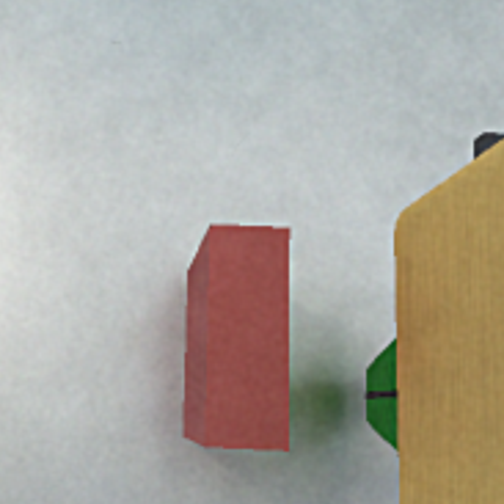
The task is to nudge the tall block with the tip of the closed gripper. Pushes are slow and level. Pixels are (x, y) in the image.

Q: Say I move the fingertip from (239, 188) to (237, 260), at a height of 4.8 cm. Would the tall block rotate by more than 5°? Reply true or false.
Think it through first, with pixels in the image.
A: In the image, it goes mostly down.
The center of mass is at (229, 345). Projected to the push's height, it's at (237, 340).
The push's line passes through the center of mass.
Pushing down, through the center of mass, slides it with almost no turn.
Answer: false
